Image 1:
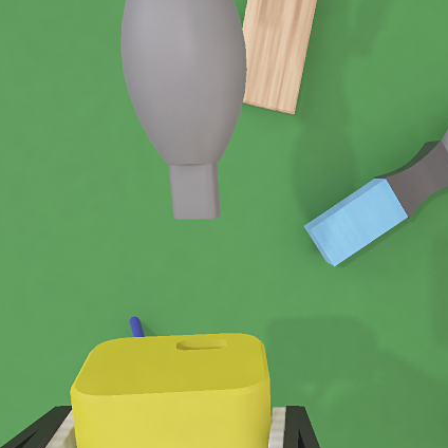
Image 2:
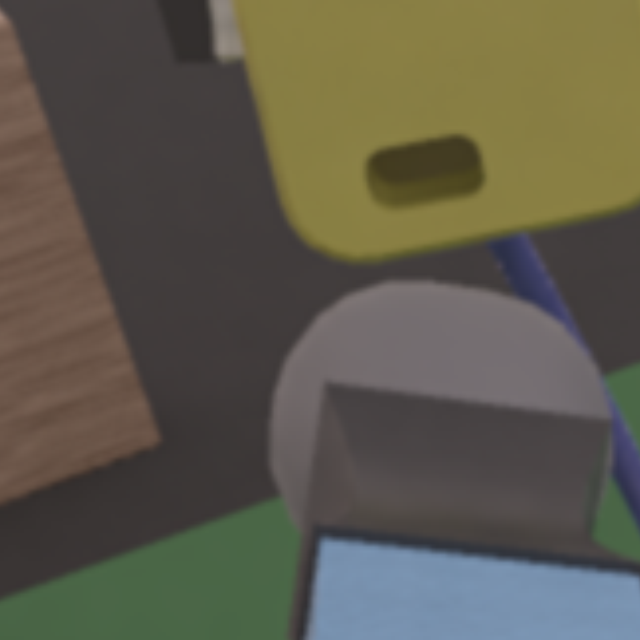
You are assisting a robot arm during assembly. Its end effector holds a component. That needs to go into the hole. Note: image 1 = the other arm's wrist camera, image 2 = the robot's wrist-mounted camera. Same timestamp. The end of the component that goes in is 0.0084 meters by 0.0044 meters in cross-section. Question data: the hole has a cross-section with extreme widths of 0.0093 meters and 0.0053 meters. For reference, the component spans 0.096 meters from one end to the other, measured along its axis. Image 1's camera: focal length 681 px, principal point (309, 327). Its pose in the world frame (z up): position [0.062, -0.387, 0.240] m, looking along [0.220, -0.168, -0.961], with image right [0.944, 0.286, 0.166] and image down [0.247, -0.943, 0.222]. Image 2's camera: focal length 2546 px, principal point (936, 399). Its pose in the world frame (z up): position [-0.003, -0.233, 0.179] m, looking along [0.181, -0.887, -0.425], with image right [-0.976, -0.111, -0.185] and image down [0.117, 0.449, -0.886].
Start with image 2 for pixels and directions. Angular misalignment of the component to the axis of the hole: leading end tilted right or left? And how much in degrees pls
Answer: Left, 1°
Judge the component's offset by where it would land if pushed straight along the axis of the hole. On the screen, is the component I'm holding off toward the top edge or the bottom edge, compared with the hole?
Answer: bottom
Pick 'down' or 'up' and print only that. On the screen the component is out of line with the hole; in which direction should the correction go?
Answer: up
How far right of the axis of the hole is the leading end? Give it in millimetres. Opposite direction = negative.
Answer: +1
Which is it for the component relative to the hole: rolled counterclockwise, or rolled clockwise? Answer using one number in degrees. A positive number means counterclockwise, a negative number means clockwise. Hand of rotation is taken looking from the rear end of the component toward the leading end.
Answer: -21
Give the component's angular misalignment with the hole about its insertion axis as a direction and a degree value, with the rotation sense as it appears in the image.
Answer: clockwise 21 deg
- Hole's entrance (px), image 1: (201, 344)
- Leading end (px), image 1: (197, 217)
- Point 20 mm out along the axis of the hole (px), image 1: (195, 237)
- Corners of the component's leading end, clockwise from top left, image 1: (172, 218), (181, 215), (221, 215), (213, 219)
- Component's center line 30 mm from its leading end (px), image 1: (183, 38)
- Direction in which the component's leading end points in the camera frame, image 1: [0.03, 0.95, 0.32]
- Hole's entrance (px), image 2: (425, 173)
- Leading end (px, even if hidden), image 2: (435, 317)
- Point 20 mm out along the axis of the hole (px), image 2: (422, 235)
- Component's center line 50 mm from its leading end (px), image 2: (452, 571)
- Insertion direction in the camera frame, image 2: [-0.18, -0.31, 0.93]
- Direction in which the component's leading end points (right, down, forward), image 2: [-0.20, -0.30, 0.93]
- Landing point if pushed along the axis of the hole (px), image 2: (437, 239)
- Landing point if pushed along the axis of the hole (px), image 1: (203, 334)
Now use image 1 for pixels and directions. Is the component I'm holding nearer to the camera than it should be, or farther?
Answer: It's farther than it should be.
